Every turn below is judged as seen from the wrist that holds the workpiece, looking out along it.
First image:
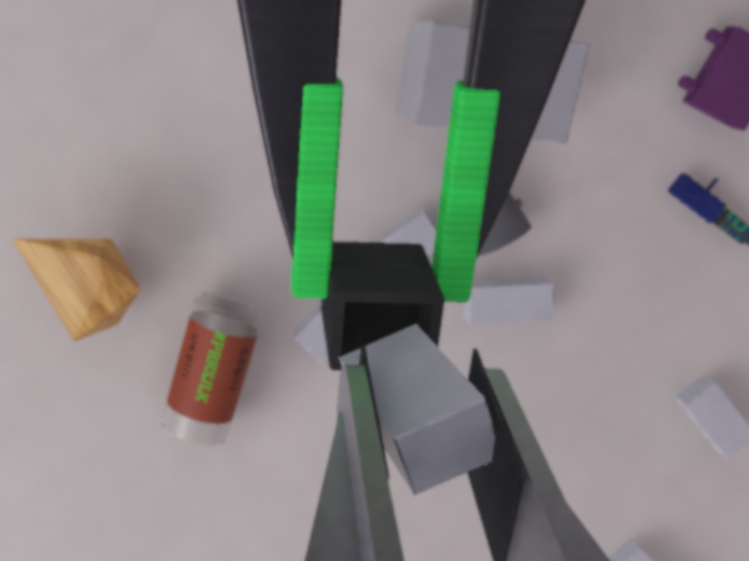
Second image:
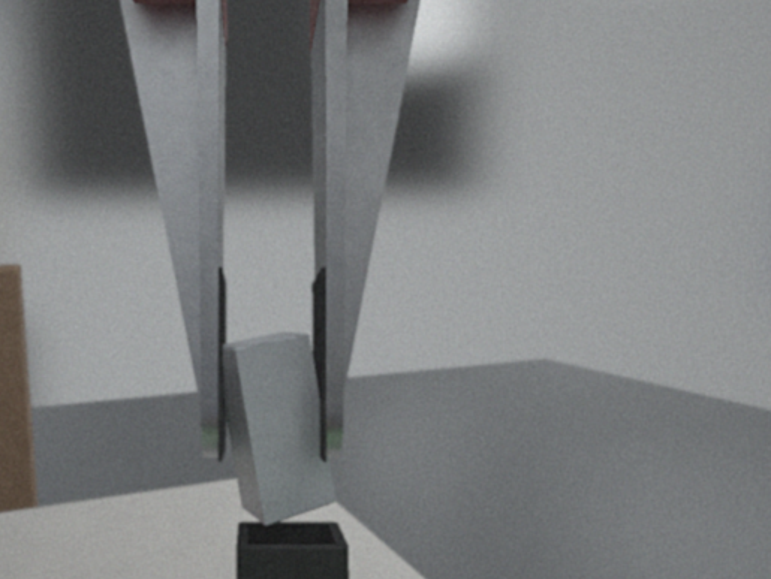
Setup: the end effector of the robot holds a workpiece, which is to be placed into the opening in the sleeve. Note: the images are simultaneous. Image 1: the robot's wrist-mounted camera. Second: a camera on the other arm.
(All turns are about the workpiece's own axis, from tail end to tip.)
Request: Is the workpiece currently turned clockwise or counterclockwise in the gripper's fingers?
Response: counterclockwise
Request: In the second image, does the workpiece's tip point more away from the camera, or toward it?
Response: away
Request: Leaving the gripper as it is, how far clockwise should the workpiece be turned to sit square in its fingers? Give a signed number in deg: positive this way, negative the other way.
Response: 23.4
